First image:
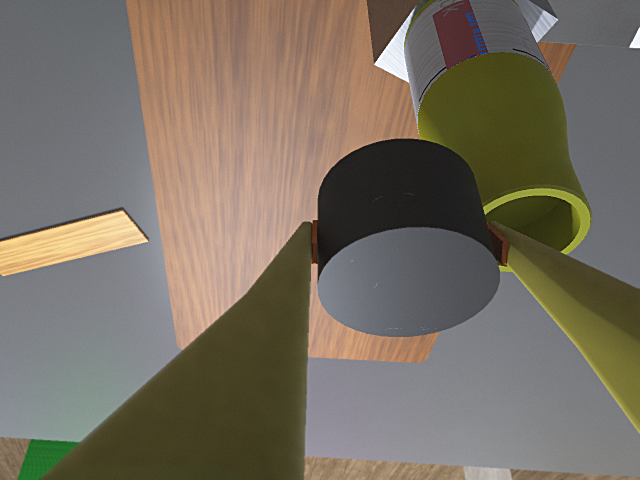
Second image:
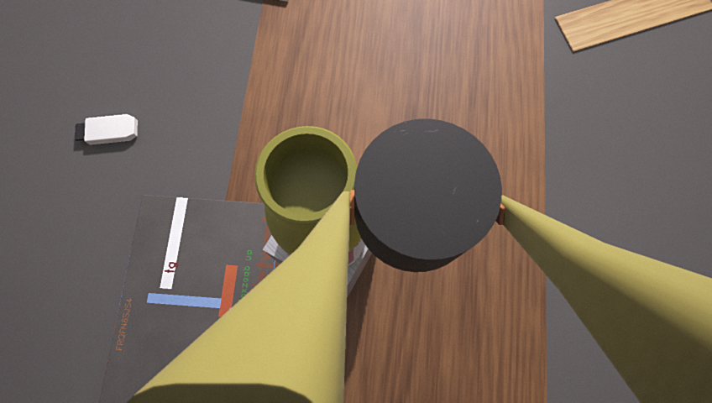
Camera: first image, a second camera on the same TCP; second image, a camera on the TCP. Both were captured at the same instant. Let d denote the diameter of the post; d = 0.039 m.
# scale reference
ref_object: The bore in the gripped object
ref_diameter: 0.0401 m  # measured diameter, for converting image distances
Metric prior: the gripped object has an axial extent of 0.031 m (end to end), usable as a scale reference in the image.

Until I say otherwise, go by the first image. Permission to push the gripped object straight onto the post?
No. Move the gripped object 33 mm right and 28 mm farther from the camera. Then push it straight on.
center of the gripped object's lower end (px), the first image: (396, 200)
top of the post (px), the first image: (524, 233)
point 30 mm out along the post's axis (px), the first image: (551, 316)
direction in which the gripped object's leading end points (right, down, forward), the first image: [0.00, -0.74, 0.67]
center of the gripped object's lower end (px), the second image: (415, 211)
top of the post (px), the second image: (305, 172)
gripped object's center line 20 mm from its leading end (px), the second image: (422, 196)
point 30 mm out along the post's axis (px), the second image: (295, 141)
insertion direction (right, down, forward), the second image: [0.00, 0.27, 0.96]
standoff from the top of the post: 2 mm
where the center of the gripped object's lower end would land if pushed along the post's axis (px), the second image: (414, 212)
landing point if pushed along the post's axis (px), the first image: (395, 196)

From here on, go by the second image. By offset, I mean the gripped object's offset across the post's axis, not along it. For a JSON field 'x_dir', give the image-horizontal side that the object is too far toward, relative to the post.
right

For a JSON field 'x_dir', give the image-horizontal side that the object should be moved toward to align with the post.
left

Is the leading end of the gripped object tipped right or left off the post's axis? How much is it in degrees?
0 deg
